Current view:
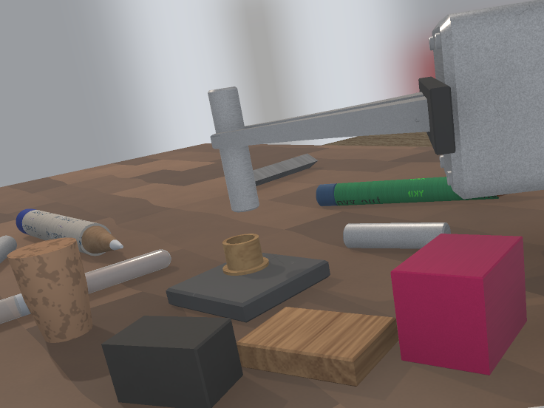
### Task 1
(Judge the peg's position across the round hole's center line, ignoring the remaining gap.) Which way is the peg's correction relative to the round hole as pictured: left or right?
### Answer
Left

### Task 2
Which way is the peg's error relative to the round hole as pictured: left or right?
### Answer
Right
